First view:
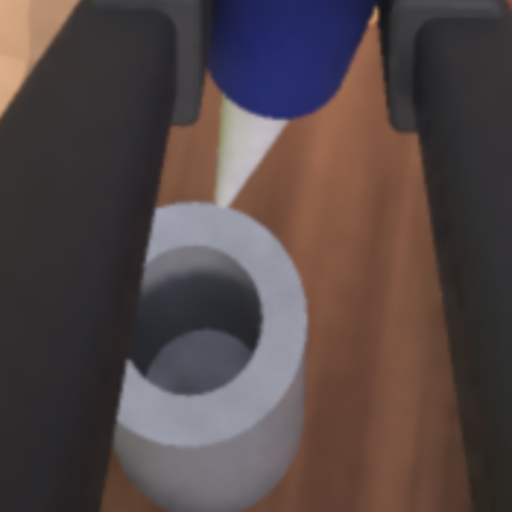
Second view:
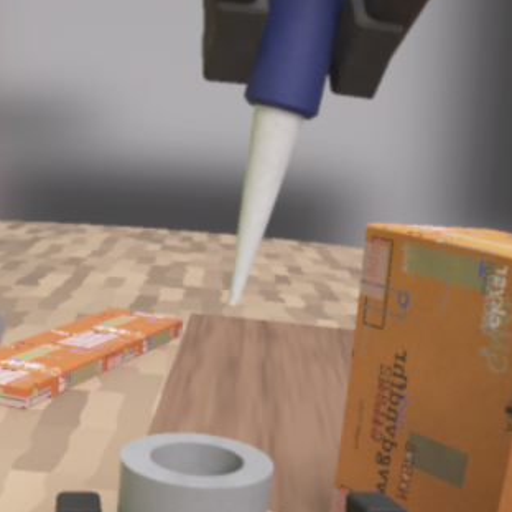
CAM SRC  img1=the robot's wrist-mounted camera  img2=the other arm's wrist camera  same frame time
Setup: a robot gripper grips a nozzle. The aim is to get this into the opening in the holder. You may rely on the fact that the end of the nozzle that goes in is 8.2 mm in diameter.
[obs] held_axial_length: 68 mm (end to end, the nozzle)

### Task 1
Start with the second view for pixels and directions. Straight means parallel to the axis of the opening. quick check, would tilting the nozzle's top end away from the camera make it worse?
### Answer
yes
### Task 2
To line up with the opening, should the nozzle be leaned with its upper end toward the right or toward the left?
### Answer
Its upper end should be leaned toward the left.
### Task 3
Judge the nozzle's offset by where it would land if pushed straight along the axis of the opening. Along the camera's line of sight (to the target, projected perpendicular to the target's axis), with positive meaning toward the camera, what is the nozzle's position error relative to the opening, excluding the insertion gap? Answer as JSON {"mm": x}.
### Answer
{"mm": -4.6}
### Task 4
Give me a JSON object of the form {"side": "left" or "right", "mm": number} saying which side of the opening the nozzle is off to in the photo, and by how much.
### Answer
{"side": "right", "mm": 3.7}
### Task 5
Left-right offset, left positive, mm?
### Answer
-3.7 mm
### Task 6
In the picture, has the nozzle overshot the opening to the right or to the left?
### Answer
It has overshot to the right.
